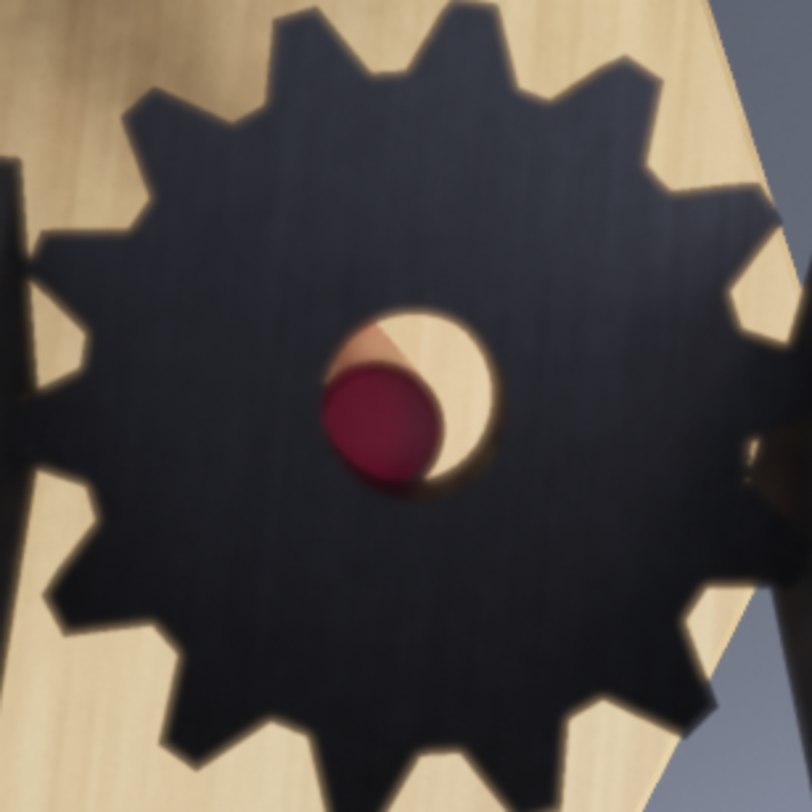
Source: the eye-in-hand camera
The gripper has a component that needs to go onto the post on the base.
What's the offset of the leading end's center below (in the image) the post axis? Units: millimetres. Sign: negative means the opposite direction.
-2.0
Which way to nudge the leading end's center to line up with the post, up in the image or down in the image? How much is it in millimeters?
Down, 2.0 mm
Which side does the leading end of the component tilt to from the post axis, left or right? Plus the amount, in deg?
0°
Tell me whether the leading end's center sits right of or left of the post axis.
Right
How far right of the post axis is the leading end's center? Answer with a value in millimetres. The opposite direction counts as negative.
1.5
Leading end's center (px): [405, 393]
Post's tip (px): [377, 430]
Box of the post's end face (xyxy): [322, 374, 433, 487]
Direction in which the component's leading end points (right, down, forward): [0.01, 0.09, 1.00]
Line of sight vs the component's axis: 7°
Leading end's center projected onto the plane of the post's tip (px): [405, 393]
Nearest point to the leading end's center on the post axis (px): [378, 430]
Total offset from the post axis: 2.5 mm
